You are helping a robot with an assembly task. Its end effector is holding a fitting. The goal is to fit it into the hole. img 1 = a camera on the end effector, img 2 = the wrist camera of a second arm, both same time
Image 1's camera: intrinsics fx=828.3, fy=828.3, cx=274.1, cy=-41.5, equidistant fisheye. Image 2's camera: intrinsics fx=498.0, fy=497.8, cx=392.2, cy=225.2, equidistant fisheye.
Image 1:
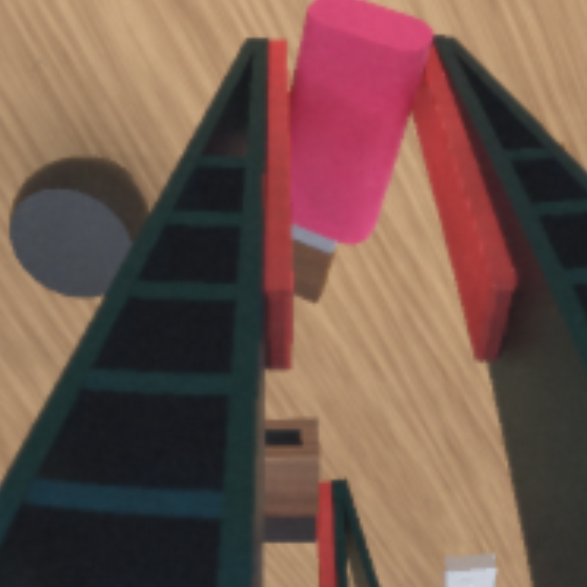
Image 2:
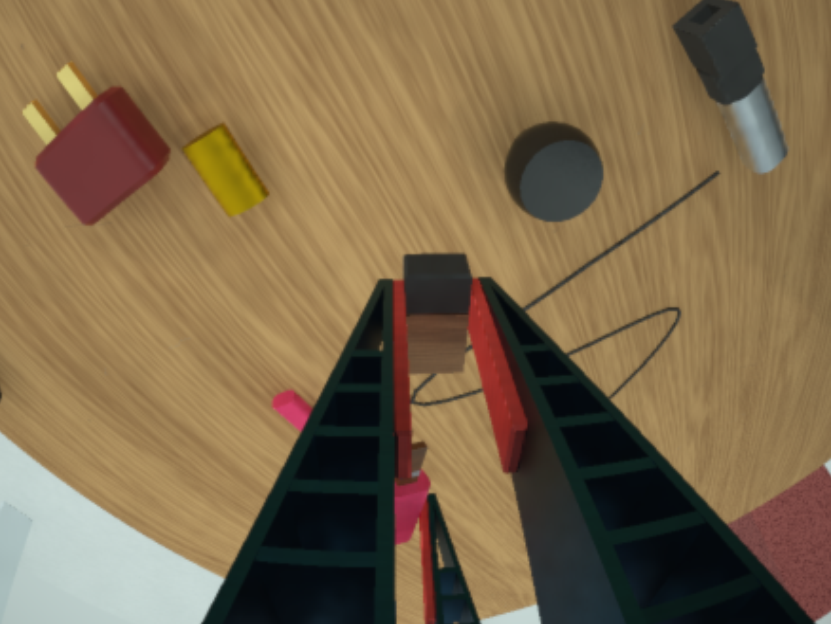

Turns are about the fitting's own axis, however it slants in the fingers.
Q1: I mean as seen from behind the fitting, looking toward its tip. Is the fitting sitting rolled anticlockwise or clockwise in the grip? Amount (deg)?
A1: 24 deg clockwise
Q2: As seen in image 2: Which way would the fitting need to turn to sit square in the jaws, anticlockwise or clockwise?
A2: Clockwise
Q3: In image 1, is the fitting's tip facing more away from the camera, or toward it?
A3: Away
